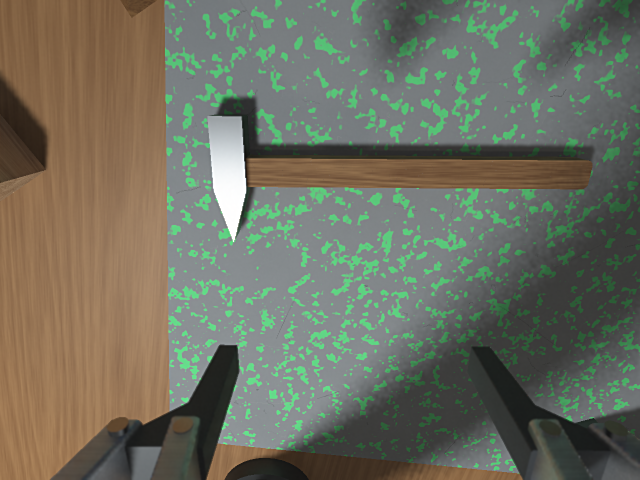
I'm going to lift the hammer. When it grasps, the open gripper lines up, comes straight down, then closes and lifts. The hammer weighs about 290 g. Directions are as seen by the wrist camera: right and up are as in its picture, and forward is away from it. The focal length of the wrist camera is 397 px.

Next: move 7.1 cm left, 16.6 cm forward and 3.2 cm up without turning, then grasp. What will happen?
The fingers miss it, and close on air.

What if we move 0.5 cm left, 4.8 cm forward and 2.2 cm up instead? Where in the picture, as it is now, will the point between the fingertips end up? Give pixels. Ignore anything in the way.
[332, 277]

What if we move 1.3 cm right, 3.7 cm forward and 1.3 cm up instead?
[377, 300]
